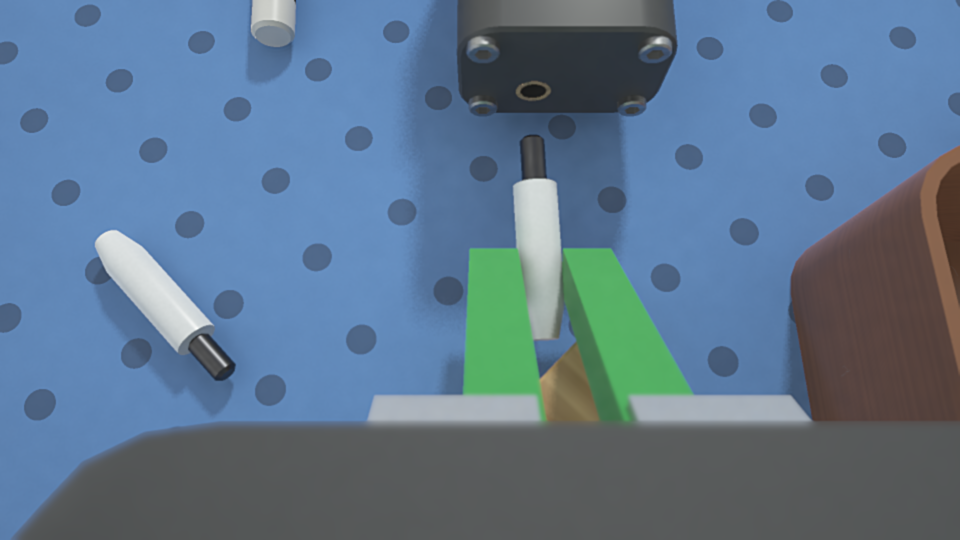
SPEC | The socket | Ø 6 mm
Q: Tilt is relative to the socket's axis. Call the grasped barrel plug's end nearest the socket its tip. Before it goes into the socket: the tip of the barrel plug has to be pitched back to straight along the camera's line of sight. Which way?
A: Away from the lens
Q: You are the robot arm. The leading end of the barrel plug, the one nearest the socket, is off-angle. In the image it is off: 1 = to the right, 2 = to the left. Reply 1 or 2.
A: 2
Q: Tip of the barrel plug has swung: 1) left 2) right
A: 1
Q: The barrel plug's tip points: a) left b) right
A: a
